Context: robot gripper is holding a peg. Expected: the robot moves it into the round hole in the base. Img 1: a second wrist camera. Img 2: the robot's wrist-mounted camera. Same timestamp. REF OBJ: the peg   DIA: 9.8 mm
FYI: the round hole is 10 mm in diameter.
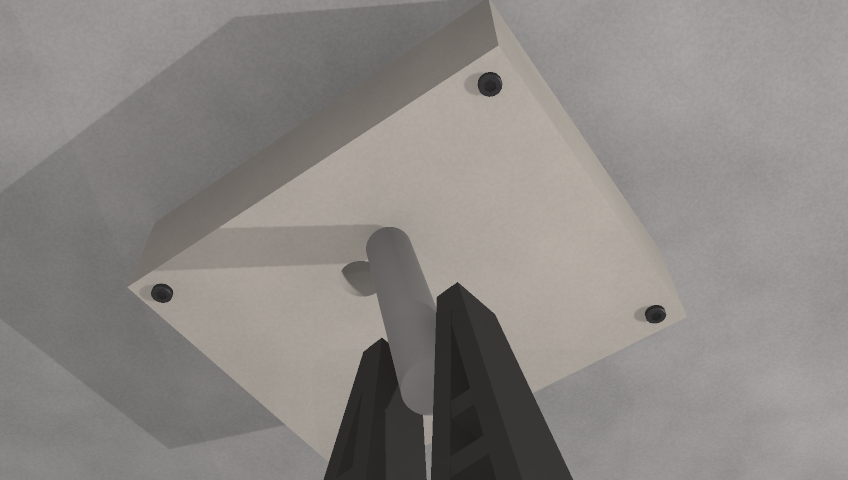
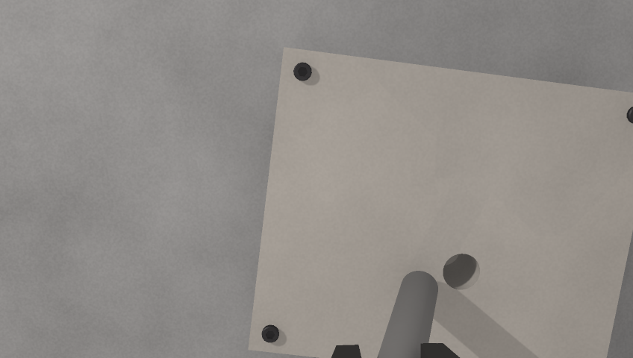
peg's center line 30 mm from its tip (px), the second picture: [405, 341]

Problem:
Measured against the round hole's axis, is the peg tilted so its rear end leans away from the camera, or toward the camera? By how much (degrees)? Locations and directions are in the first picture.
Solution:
toward, 15 deg
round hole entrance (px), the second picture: [461, 271]
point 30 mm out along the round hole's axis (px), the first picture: [354, 372]
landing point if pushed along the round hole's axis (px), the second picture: [417, 284]
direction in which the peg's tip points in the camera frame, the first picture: [-0.15, -0.35, 0.93]
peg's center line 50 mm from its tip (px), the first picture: [423, 359]
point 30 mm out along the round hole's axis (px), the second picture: [493, 311]
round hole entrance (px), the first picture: [361, 279]
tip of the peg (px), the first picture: [388, 248]

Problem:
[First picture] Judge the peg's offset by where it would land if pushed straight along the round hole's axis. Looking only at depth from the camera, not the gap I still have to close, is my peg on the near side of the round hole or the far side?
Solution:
It's on the near side.

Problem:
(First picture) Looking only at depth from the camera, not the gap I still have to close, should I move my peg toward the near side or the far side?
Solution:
Toward the far side.
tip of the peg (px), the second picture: [419, 288]
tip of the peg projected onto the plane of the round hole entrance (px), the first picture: [389, 240]
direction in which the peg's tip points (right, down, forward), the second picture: [0.25, -0.24, 0.94]

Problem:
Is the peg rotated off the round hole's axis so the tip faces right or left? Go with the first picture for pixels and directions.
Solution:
left

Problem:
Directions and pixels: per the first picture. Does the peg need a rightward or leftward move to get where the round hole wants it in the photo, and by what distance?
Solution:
Leftward, 5.5 mm
